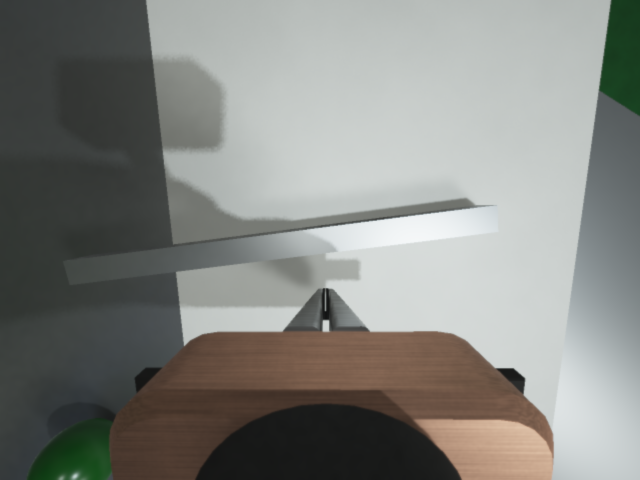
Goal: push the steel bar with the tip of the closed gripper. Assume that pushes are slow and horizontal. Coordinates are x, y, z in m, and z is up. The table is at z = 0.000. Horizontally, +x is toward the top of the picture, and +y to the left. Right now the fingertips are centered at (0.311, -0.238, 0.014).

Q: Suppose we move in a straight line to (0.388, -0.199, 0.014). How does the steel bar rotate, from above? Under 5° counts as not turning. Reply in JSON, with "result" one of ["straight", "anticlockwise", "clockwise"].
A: {"result": "anticlockwise"}

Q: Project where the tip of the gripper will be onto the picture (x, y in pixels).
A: (264, 181)

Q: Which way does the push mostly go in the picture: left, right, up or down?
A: up

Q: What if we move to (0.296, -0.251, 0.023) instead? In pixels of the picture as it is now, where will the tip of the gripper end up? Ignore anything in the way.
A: (346, 327)

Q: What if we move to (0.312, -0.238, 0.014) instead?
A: (325, 297)

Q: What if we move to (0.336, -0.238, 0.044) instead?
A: (326, 275)

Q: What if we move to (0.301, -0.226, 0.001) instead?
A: (309, 305)
